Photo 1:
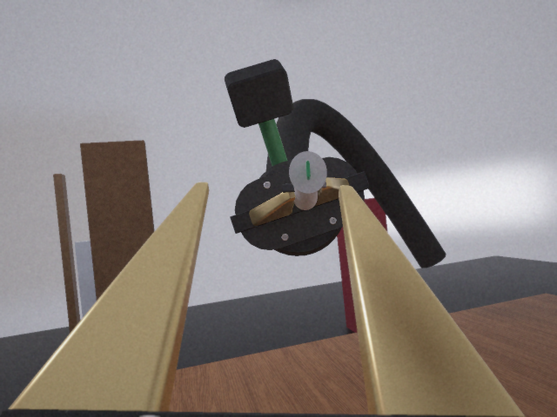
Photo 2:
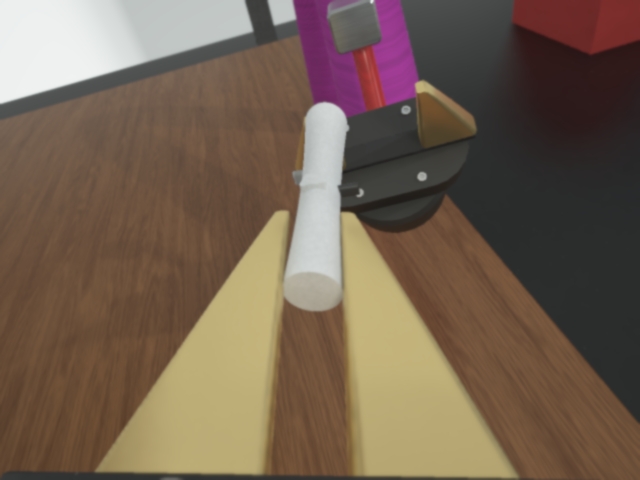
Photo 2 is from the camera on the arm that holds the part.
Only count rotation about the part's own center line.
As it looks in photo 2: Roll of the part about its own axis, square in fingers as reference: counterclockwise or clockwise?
Counterclockwise

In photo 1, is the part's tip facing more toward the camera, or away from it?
Toward

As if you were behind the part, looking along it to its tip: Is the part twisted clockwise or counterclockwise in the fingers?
Counterclockwise

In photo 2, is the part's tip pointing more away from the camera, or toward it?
Away
